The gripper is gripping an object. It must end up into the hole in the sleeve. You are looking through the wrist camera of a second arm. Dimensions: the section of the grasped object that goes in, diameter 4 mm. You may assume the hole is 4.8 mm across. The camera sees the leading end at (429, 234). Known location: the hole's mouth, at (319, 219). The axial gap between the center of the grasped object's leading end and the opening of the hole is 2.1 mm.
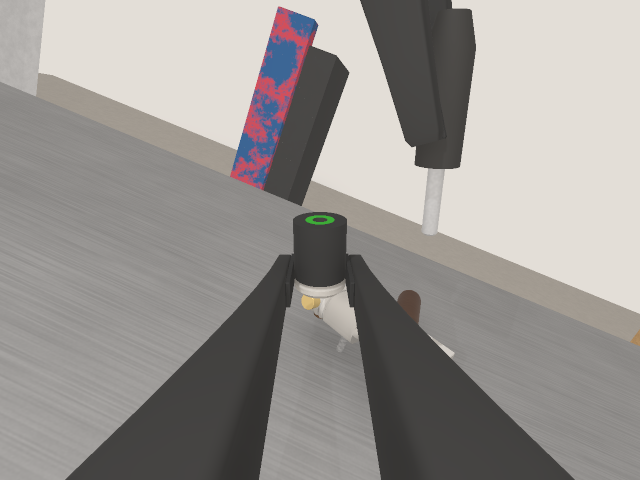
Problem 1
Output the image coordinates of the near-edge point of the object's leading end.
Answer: (429, 236)

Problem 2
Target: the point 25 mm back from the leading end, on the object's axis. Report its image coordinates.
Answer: (440, 135)

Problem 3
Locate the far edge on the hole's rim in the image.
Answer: (321, 217)

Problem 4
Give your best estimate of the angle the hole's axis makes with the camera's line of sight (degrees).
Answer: 72

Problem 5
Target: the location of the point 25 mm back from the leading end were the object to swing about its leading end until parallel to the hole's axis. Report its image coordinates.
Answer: (440, 135)

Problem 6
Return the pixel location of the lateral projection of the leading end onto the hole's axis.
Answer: (319, 213)

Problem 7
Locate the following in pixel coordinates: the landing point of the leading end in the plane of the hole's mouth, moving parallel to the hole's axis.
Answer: (428, 241)

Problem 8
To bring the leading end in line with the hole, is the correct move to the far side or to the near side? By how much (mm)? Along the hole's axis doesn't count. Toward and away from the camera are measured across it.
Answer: 14 mm to the far side

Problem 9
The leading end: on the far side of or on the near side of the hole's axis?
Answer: Near side

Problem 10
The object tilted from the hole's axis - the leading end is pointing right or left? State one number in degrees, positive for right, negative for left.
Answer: 0
